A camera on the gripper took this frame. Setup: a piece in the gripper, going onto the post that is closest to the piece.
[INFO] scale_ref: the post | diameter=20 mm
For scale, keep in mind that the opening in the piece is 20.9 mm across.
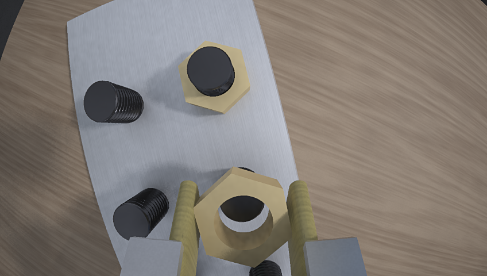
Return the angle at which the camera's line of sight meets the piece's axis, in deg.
18°
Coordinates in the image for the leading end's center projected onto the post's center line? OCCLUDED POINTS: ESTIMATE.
(241, 204)
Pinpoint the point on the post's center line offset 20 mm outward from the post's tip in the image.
(241, 217)
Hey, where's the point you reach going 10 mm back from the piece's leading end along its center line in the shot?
(243, 217)
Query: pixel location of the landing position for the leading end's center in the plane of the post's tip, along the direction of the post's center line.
(243, 206)
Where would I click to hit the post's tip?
(241, 201)
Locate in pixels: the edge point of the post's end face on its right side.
(263, 201)
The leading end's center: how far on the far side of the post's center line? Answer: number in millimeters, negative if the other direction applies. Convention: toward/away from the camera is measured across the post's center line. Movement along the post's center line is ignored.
2.2
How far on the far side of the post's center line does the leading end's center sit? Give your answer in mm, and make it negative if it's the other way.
2.2
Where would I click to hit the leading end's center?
(243, 209)
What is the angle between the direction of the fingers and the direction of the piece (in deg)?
37°
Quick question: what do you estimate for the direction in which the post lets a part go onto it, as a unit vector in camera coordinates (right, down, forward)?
[0.00, -0.04, 1.00]
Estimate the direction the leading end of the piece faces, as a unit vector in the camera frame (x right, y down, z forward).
[0.00, -0.04, 1.00]
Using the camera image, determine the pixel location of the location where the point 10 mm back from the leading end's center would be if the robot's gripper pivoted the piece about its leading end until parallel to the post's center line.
(243, 217)
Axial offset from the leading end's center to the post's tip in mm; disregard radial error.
3.6 mm
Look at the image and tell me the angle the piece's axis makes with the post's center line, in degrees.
0°
